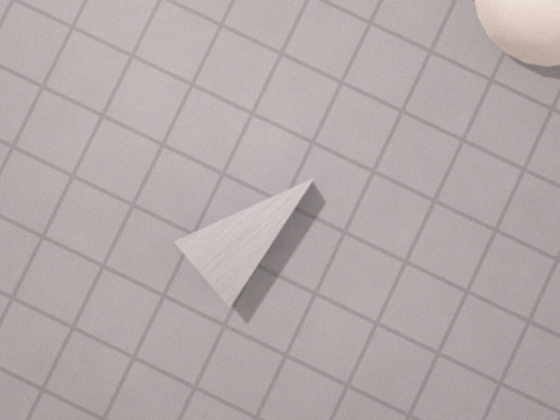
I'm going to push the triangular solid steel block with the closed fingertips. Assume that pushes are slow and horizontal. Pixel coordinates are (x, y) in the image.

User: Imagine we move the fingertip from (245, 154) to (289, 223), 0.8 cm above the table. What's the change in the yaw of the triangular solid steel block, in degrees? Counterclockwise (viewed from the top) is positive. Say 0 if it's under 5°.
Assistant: -33
